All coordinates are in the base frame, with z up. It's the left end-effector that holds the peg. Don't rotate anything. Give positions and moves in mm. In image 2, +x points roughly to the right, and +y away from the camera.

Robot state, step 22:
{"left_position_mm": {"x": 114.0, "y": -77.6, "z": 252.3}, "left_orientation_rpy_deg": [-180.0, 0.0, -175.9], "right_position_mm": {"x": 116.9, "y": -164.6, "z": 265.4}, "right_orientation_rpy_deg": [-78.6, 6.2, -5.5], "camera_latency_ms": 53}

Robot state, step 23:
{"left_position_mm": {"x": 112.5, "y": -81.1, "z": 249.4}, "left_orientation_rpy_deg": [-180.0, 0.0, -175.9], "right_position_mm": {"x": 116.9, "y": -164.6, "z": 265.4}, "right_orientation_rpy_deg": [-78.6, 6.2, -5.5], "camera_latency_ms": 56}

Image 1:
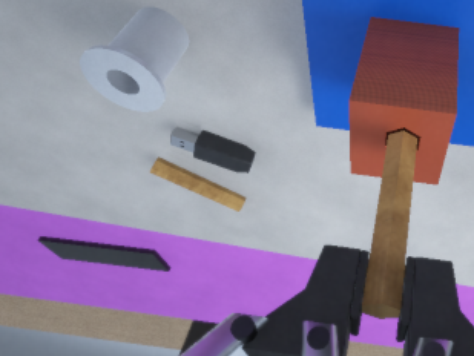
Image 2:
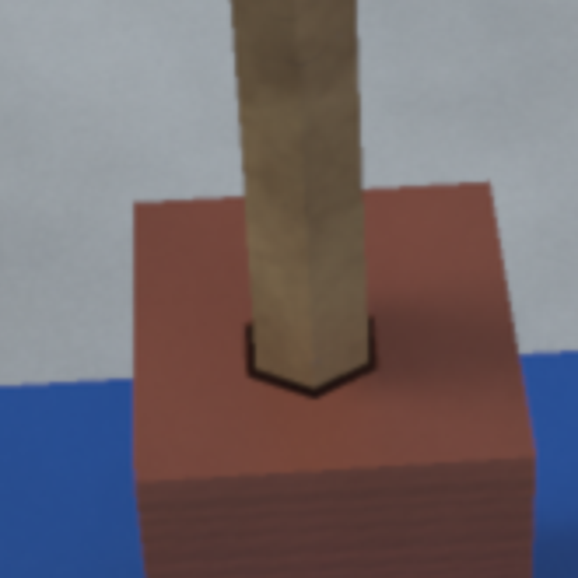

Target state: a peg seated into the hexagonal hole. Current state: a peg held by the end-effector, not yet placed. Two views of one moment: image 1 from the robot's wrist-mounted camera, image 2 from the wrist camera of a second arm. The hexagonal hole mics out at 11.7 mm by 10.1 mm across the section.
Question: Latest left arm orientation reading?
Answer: [-180.0, 0.0, -175.9]
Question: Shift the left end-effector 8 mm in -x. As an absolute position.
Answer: {"x": 104.5, "y": -81.1, "z": 249.4}
